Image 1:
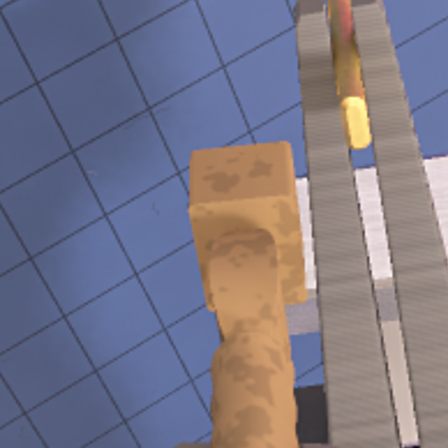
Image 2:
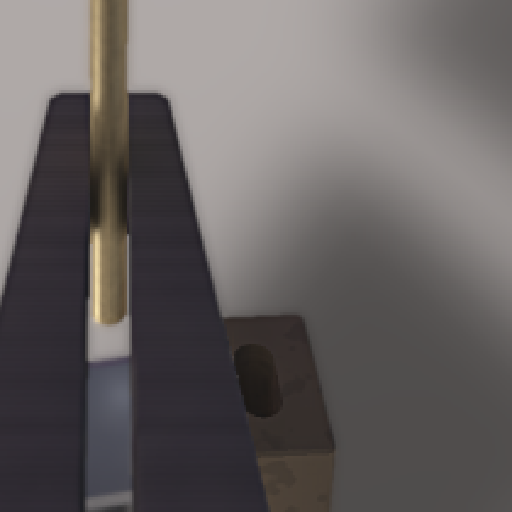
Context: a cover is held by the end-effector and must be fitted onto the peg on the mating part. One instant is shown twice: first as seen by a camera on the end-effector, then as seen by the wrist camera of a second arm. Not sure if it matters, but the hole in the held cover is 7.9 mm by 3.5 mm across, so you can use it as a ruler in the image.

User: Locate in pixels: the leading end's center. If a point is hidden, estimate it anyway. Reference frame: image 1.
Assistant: [248, 198]

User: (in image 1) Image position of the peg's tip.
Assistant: [355, 127]

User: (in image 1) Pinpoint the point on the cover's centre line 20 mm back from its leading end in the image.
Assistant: [251, 333]

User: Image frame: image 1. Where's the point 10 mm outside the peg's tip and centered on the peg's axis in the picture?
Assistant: [363, 183]

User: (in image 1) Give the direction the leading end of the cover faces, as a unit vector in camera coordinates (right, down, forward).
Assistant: [-0.02, -0.61, 0.79]

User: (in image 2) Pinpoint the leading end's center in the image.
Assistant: [257, 379]

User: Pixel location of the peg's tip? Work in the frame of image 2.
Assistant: [108, 298]

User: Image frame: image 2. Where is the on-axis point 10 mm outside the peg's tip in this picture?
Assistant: [108, 384]

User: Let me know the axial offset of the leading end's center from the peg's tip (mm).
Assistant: 7.3

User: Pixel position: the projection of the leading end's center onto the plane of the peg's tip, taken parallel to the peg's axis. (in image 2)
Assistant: [261, 315]

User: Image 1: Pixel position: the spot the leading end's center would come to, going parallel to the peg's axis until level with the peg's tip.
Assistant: [247, 157]

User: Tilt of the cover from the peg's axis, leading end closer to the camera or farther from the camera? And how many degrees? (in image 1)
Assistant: 1.4° closer

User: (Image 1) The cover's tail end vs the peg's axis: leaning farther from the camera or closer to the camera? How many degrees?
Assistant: 1.4° farther

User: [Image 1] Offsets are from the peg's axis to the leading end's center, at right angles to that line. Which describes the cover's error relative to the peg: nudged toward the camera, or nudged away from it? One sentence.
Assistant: It's nudged away from the camera.

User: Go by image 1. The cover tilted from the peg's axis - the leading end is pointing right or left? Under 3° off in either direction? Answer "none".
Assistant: none

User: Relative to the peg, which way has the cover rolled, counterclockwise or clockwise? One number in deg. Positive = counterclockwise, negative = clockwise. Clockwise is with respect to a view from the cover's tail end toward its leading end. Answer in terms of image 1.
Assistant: -3.5

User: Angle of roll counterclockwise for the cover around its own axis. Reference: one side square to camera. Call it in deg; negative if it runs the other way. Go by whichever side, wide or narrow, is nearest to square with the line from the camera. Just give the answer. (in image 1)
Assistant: 5.5

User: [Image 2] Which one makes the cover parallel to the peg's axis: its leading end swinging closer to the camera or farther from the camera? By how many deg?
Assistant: 1.3° closer
